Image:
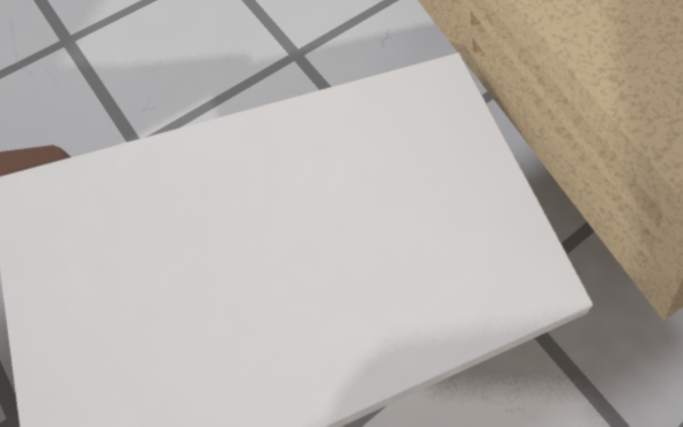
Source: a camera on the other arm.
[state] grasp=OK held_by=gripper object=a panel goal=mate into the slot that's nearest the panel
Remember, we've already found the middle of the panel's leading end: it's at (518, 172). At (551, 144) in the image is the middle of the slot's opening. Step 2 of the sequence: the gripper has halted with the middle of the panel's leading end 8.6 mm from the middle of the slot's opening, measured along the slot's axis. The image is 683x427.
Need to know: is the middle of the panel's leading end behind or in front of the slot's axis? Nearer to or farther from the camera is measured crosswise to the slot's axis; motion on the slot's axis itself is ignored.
Behind

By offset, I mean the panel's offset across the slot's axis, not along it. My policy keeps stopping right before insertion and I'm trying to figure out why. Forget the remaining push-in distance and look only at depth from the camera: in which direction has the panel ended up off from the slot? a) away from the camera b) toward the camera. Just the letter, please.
a

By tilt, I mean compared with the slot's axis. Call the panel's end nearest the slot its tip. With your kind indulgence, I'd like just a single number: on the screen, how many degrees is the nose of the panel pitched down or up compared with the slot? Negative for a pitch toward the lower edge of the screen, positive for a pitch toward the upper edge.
-10°

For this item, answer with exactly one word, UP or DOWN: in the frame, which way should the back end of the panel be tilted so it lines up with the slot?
DOWN

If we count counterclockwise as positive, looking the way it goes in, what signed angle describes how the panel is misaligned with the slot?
-4°

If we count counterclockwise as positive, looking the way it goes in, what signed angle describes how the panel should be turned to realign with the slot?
4°

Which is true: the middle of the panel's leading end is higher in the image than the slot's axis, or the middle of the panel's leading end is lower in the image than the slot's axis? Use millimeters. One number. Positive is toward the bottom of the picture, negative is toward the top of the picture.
2

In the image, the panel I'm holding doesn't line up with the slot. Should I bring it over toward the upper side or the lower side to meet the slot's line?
upper

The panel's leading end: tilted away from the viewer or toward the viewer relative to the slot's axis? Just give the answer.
Away
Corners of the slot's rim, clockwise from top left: (472, 37), (648, 259), (644, 271), (473, 53)
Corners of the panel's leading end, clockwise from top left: (459, 52), (593, 304), (587, 313), (457, 65)
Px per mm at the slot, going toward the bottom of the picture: 4.8
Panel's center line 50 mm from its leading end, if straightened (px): (288, 304)
